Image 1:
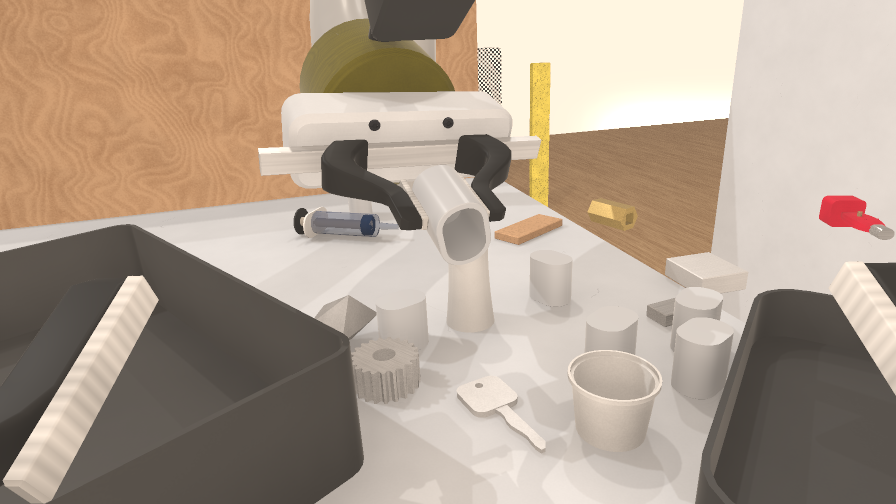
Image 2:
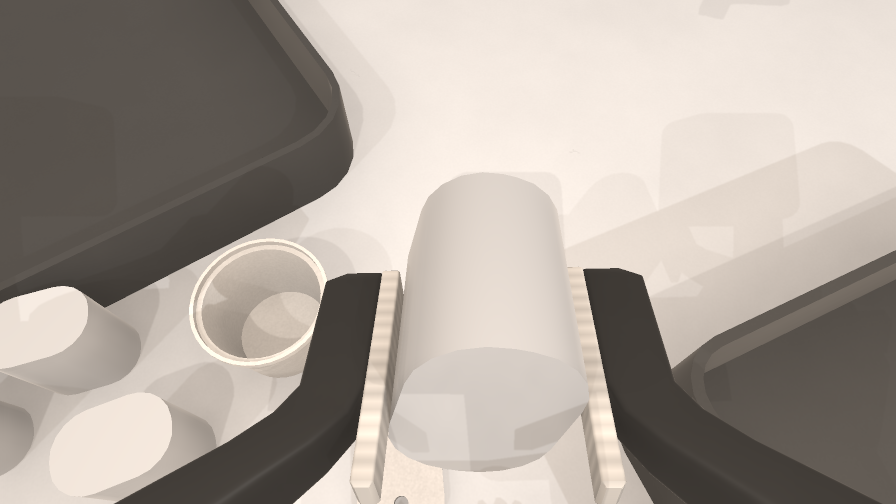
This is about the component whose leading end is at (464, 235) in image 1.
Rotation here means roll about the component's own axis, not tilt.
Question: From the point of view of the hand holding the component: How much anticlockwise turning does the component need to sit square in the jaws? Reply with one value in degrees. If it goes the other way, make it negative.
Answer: 18
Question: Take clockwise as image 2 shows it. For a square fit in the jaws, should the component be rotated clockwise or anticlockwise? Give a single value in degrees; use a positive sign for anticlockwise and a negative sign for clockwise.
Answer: 18
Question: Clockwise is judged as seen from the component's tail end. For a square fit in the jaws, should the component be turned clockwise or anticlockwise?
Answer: anticlockwise
